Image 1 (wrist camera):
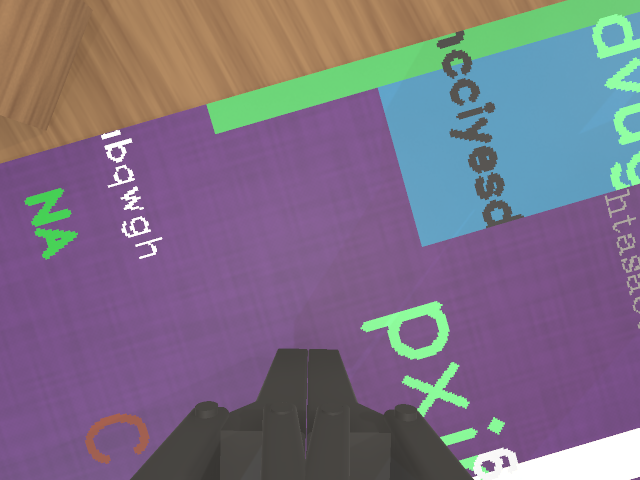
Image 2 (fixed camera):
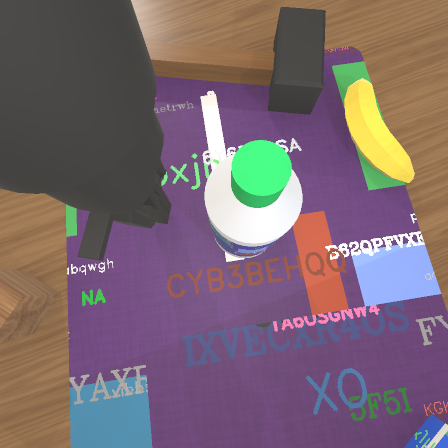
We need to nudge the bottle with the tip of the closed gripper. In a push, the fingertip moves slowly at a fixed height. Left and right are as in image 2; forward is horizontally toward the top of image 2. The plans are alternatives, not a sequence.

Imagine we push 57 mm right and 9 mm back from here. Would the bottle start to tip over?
No.

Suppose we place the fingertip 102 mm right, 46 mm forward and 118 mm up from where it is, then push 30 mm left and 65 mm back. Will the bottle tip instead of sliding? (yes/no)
yes

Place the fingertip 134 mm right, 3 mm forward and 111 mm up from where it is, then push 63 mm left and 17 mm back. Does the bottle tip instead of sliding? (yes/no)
yes
